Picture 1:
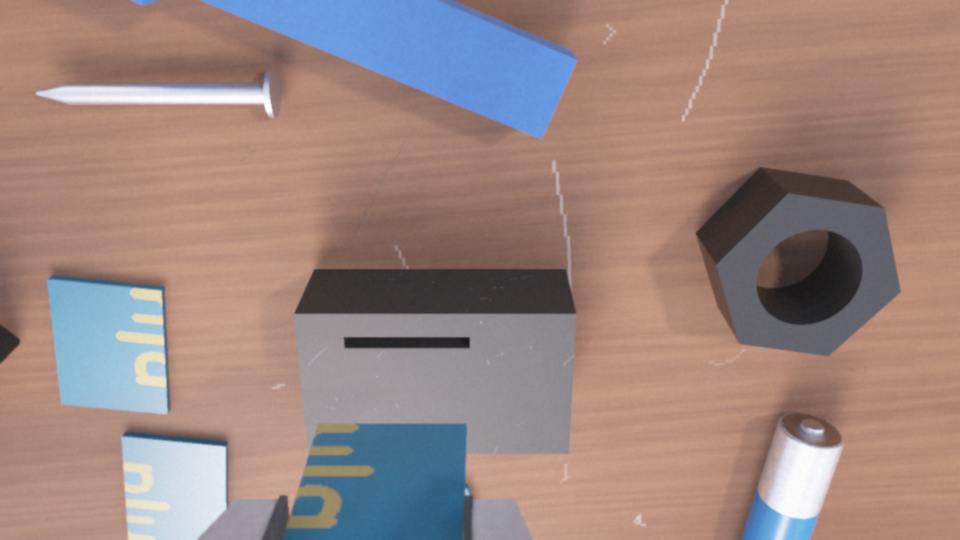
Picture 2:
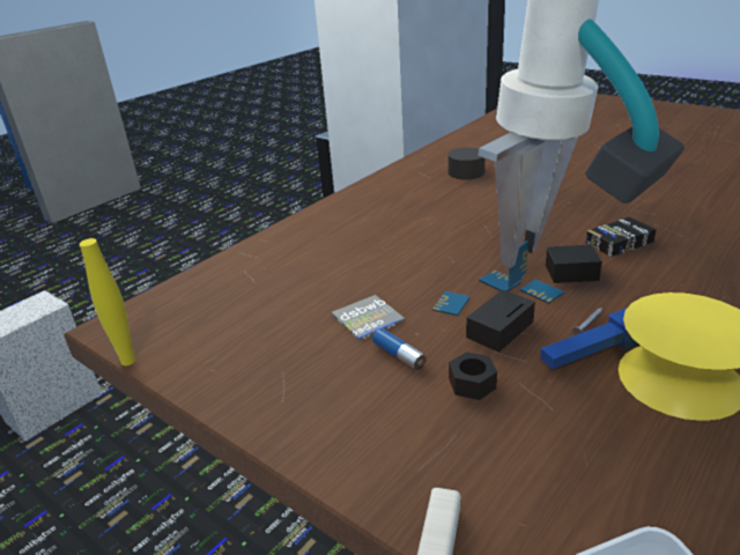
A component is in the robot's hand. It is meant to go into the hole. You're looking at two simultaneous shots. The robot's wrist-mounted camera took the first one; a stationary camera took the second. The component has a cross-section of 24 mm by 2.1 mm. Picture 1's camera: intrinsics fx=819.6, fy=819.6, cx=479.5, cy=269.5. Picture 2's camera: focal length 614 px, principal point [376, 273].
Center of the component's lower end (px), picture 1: [392, 428]
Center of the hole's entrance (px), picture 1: [407, 342]
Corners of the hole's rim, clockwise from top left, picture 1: [343, 337], [469, 337], [470, 348], [344, 348]
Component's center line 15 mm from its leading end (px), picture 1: [382, 488]
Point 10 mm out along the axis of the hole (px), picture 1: [402, 369]
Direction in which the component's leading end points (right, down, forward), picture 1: [0.00, -0.41, 0.91]
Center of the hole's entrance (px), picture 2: [515, 310]
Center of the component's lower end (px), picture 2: [517, 281]
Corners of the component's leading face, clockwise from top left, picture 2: [507, 287], [523, 274], [526, 275], [510, 288]
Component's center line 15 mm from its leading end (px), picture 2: [518, 265]
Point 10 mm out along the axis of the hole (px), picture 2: [515, 300]
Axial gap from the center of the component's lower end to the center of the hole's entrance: 28 mm
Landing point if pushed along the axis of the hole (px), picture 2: [515, 310]
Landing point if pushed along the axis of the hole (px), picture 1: [407, 342]

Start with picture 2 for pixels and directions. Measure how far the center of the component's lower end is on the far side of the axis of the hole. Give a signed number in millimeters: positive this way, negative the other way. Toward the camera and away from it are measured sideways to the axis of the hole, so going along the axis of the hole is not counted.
0

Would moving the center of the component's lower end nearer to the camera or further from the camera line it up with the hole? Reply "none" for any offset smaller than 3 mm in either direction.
none

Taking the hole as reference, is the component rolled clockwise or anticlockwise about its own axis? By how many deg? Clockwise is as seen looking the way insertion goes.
0°

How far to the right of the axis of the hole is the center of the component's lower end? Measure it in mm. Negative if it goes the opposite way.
0

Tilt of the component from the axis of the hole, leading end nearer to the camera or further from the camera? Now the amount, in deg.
0°
